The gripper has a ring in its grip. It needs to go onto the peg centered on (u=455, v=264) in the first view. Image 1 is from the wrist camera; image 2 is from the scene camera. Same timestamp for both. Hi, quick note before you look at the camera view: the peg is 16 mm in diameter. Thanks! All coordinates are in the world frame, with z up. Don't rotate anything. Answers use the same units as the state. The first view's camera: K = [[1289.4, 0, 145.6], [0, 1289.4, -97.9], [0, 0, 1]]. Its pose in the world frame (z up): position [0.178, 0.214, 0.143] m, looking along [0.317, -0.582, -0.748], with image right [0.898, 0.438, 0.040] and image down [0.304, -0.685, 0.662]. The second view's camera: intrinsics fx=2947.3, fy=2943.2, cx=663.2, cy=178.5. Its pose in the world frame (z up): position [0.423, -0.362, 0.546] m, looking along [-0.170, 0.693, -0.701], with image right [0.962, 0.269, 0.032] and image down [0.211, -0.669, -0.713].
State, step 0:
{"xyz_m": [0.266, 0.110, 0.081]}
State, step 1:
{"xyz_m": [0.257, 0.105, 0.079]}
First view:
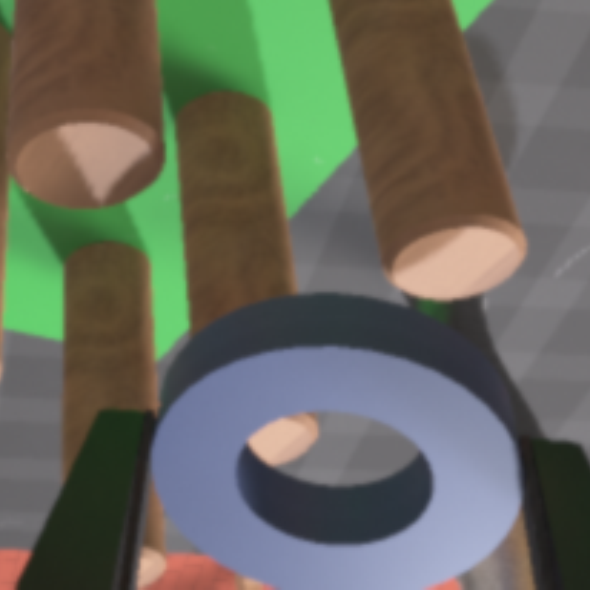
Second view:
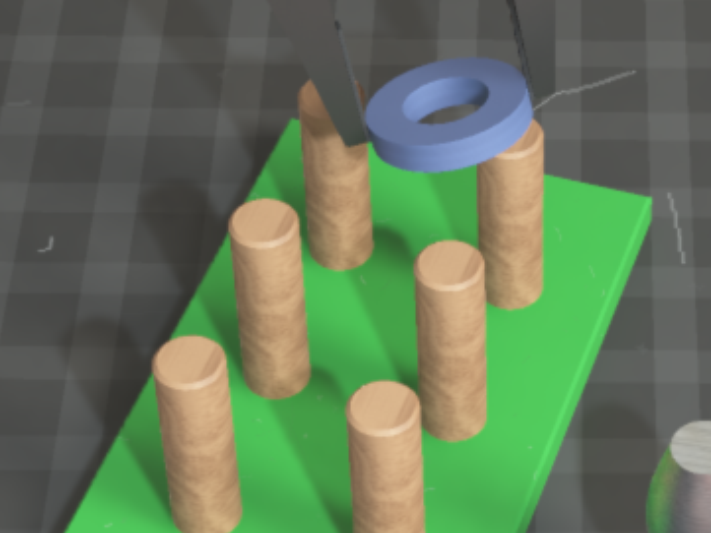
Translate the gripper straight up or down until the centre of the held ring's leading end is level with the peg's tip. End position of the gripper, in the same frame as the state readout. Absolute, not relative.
[0.257, 0.105, 0.066]
